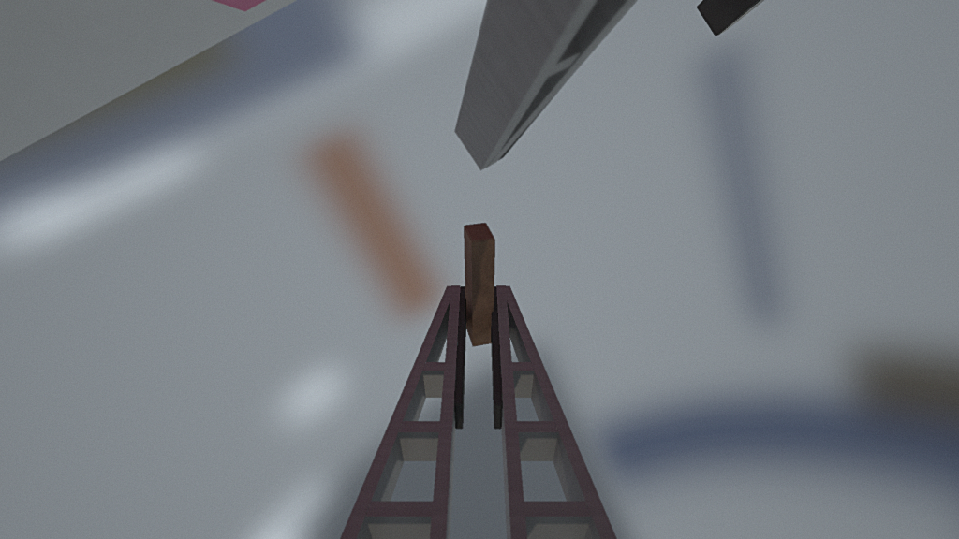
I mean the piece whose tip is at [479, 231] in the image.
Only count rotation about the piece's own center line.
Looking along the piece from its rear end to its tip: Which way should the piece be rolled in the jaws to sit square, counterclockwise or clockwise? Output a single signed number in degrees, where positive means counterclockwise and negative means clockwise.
14
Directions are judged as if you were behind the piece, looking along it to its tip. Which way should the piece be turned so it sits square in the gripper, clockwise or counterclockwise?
Counterclockwise
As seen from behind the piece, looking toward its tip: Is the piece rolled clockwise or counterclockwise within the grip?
Clockwise
